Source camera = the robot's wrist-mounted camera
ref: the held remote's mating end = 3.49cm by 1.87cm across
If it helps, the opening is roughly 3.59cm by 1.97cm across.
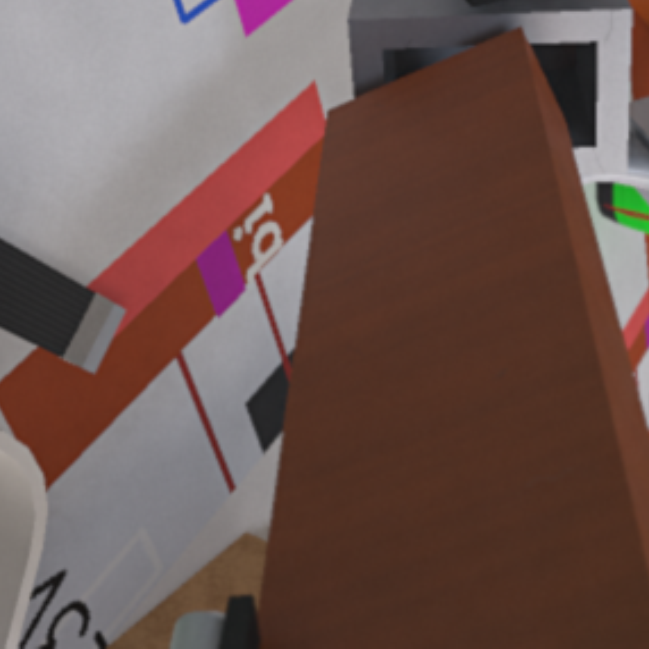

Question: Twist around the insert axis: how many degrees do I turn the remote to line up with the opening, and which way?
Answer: 22.5°, clockwise
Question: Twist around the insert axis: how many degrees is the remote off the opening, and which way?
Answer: 22.5°, counterclockwise
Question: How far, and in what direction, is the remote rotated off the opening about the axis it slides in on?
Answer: 22.5 degrees counterclockwise
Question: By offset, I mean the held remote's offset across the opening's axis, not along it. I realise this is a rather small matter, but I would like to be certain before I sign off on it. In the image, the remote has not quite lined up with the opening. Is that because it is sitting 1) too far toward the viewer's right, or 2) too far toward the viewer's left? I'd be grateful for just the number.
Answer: 2
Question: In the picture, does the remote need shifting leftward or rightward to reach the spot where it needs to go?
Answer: It needs shifting rightward.
